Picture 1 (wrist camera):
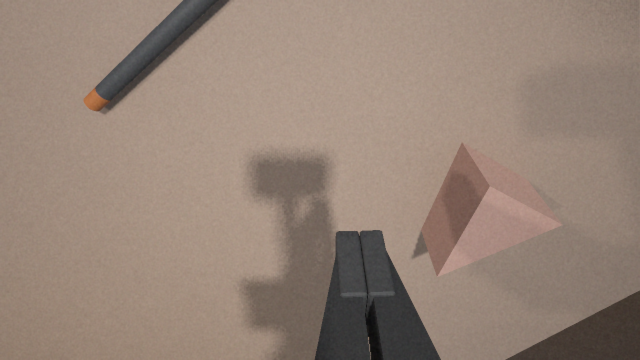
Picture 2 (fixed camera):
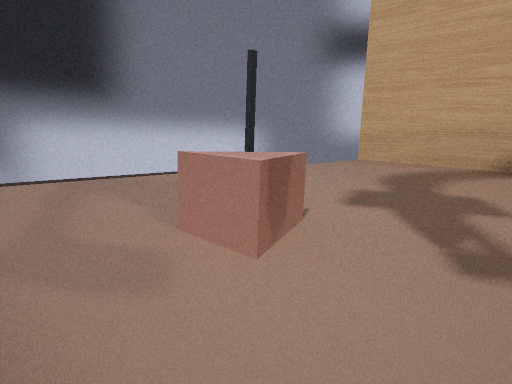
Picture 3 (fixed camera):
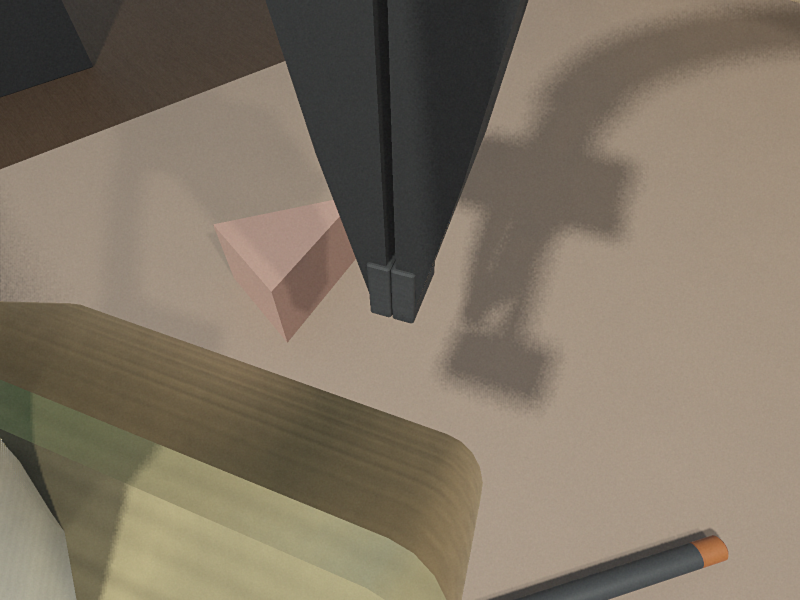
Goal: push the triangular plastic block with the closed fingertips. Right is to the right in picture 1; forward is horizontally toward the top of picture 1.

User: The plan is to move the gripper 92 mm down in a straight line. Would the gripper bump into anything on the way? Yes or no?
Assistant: No
